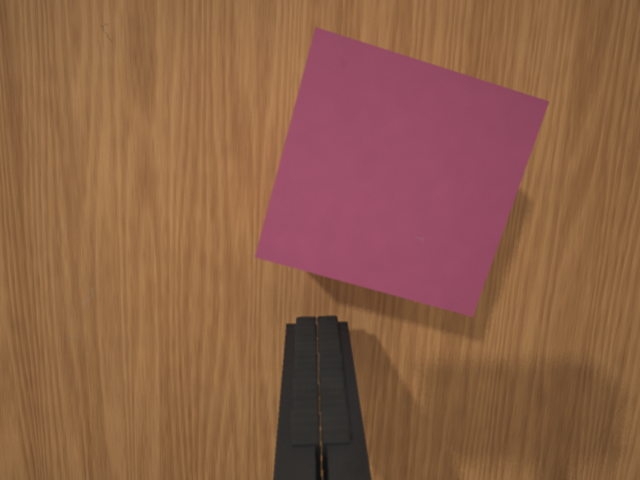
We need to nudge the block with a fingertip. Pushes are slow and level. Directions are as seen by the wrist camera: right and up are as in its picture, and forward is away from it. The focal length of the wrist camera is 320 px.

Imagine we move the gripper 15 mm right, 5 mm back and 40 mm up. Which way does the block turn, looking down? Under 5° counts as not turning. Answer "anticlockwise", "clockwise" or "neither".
neither
